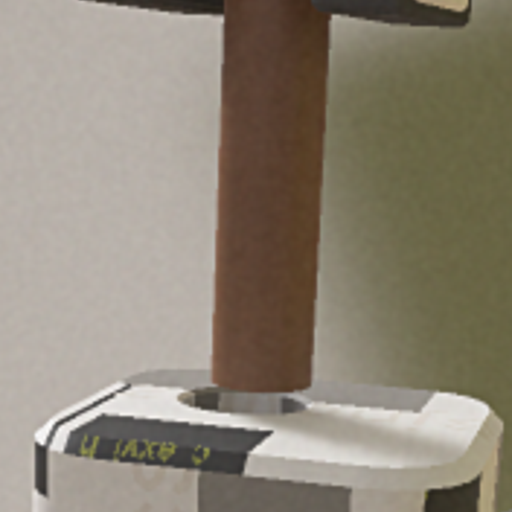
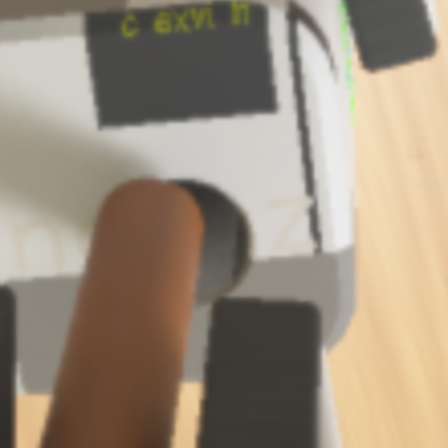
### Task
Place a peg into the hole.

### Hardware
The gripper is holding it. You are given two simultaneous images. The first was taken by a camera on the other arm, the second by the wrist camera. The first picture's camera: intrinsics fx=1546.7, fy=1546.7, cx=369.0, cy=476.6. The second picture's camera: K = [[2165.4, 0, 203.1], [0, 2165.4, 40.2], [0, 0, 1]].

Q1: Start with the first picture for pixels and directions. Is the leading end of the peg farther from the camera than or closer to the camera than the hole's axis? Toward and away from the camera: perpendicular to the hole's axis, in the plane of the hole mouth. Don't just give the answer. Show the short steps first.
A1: The first picture: tip at (261, 382), hole at (244, 400)
The second picture: tip at (149, 226), hole at (182, 242)
Let g be the gap along the axis, d the offset away from the first picture's camera, and s the offset to the right in the first picture
s ≈ 1.3 mm
In the first picture it looks 1.5 mm out along the axis: 0.98 g + 0.21 d = 1.5
In the second picture it looks -0.9 mm out along the axis: 0.44 g + 0.78 d + 0.45 s = -0.9
Solving: g = 2.2 mm, d = -3.1 mm
=> Closer

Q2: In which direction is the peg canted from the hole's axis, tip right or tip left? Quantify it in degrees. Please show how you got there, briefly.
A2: Tip at (261, 382)
20 mm back along its center line: (272, 134)
If it were straight, that would be at (272, 134)
The difference has a component of 0.3 px left
At about 12.69 px/mm, that's 0.3 / 12.69 = 0.0 mm
Its rear end leans asin(0.0 / 20) = 0° that way
=> 0°

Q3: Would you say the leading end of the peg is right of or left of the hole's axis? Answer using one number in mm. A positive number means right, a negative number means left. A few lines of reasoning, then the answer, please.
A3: Tip at (261, 382), hole at (244, 400)
Gap along the axis ≈ 2.2 mm
Pushed straight in, it lands at (260, 408)
Its miss has a component of 15.6 px right
Scale that way ≈ 12.0 px/mm
Offset = 15.6 / 12.0 = 1.3 mm
=> 1.3

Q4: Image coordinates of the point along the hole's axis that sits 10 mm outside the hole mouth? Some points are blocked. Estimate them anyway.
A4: (249, 282)

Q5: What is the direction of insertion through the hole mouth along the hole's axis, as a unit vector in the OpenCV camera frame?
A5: [-0.06, 0.97, 0.25]

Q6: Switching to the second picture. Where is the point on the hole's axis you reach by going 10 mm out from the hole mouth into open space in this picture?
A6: (173, 301)

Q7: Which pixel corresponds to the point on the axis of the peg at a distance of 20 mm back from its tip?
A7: (125, 348)

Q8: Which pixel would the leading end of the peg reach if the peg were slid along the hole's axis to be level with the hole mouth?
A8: (151, 214)

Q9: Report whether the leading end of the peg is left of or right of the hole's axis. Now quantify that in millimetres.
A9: 2.7 mm left
